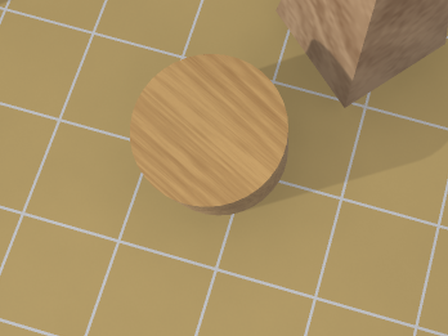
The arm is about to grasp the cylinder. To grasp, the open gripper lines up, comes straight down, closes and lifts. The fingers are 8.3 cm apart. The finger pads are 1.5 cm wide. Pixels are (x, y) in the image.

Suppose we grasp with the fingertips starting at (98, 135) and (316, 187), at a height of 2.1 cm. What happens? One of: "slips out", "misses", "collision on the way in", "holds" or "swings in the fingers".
holds
